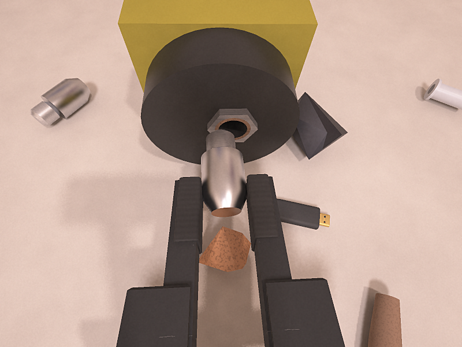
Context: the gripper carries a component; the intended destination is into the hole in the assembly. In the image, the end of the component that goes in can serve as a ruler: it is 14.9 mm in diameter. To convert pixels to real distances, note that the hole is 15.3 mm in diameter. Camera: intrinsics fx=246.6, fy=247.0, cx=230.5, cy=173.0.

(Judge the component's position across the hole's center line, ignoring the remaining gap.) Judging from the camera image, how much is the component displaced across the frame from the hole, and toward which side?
6.9 mm toward the left
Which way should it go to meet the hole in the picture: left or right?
Right
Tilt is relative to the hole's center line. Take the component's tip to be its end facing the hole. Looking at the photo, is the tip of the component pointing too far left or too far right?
It's pointing too far left.
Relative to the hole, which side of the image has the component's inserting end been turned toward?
Left
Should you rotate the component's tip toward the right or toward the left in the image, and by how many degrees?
Toward the right, 2.2°
